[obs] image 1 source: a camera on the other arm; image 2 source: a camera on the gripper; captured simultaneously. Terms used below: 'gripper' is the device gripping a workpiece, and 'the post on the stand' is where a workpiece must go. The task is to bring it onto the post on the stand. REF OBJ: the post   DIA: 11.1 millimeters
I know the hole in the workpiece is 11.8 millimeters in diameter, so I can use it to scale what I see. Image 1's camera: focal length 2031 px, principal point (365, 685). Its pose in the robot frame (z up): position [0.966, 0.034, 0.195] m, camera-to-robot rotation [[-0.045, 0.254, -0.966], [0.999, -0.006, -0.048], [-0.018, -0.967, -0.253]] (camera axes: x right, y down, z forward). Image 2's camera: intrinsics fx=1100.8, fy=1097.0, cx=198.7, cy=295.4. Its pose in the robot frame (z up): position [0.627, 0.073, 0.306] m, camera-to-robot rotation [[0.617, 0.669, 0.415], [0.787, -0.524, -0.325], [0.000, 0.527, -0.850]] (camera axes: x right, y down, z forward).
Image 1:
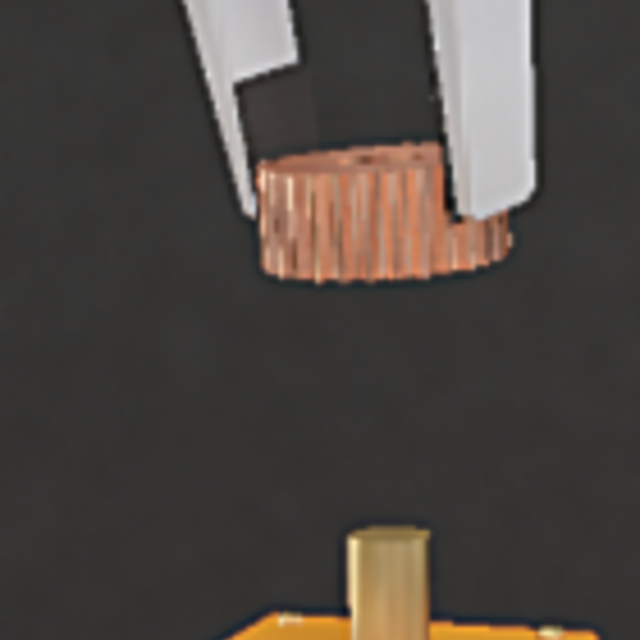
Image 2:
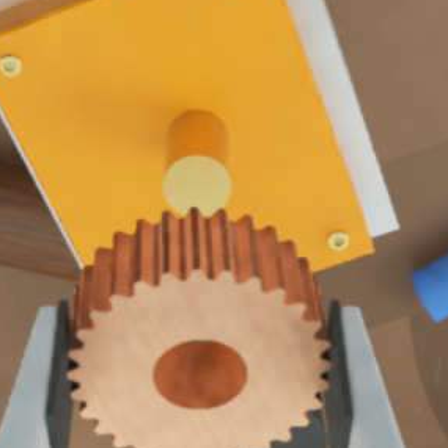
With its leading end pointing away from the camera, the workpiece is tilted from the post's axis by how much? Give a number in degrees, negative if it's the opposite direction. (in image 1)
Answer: +6
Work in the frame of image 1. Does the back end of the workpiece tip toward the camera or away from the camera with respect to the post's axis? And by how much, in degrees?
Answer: Toward, 6 deg
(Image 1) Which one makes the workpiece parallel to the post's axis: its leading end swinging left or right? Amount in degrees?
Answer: Left, 3 deg
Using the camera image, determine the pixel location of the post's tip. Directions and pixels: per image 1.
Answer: (389, 534)
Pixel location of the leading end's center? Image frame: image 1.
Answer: (386, 259)
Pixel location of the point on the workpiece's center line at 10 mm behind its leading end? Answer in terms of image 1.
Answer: (381, 182)
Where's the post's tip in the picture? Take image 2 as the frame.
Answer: (197, 186)
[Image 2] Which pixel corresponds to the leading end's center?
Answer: (197, 309)
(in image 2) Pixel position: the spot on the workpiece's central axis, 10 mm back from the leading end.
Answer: (199, 359)
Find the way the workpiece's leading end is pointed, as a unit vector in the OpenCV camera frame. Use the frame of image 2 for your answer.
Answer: [-0.03, -0.62, 0.79]
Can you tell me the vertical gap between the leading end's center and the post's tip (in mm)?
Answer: 37.4 mm
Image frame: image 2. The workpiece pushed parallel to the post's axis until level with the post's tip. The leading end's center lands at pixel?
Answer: (197, 186)
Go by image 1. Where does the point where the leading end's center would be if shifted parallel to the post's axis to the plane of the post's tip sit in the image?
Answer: (390, 534)
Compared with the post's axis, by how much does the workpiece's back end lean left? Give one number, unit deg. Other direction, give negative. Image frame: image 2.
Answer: -2
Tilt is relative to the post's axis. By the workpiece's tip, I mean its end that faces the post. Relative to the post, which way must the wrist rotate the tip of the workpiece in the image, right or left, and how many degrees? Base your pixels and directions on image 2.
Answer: Right, 2 degrees
